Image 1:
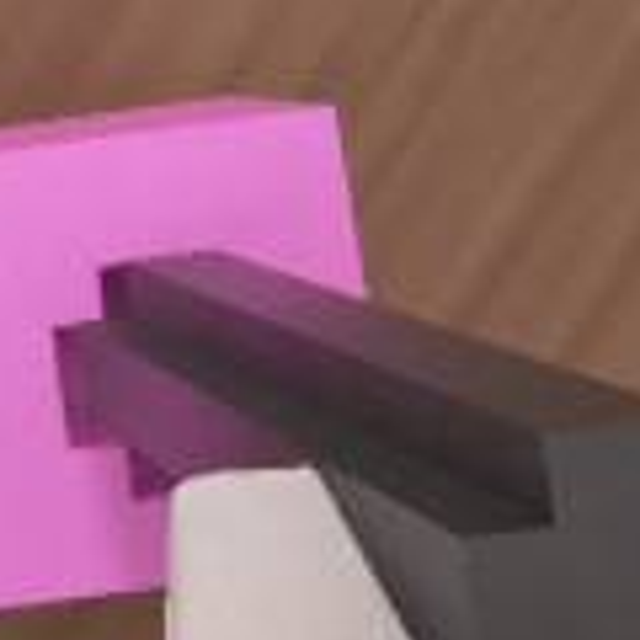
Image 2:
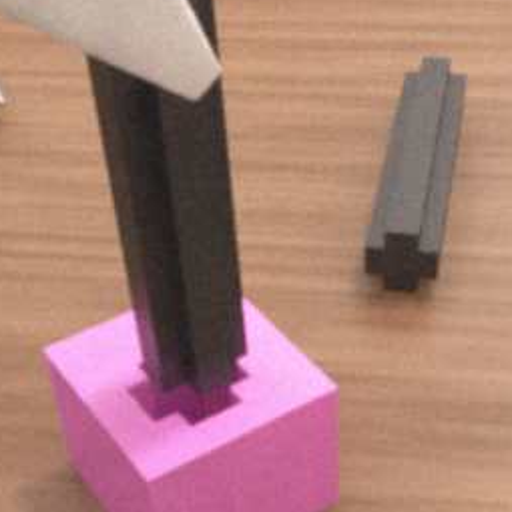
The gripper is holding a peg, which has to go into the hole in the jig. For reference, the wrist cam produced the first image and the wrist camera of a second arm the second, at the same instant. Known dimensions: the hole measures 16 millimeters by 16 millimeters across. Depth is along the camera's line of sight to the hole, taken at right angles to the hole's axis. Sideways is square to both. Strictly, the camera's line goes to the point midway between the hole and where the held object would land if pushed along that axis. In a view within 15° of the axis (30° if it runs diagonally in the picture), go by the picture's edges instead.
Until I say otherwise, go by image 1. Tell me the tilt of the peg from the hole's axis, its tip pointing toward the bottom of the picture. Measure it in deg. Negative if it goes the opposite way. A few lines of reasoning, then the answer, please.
Tip at [185, 356]
50 mm back along its center line: [466, 503]
If it were straight, that would be at [472, 494]
The difference has a component of 10.8 px toward the bottom of the picture
At about 20.79 px/mm, that's 10.8 / 20.79 = 0.5 mm
Its back end leans asin(0.5 / 50) = 1° that way, so its tip points toward the top of the picture
Final answer: -1
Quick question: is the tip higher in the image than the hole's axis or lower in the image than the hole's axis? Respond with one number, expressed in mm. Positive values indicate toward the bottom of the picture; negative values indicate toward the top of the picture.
-1.4
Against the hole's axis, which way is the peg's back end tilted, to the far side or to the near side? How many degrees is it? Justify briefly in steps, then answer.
If it were straight, the peg would be seen about 17° from end-on
It's seen about 17° from end-on
Its back end leans 17 - 17 = 0°
Final answer: 0°
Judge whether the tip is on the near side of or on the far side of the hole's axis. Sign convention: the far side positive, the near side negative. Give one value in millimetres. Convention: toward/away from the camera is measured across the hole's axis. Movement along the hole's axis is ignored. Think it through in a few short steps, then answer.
Image 1: tip at [185, 356], hole at [177, 374]
Image 2: tip at [196, 361], hole at [188, 382]
Let g be the gap along the axis, d the offset away from image 1's camera, and s the offset downward in image 1
s ≈ -1.4 mm
In image 1 it looks -0.1 mm out along the axis: 0.29 g + 0.96 d + 0.01 s = -0.1
In image 2 it looks 2.8 mm out along the axis: 0.74 g - 0.67 d + 0.11 s = 2.8
Solving: g = 3.1 mm, d = -1.0 mm
Final answer: -1.0
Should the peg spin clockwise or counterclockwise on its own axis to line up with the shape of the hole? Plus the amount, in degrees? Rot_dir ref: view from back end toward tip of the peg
counterclockwise, 1°
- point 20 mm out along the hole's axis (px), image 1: [265, 420]
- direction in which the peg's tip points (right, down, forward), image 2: [0.05, 0.73, 0.68]
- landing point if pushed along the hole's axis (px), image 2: [198, 377]
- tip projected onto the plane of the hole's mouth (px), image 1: [172, 350]
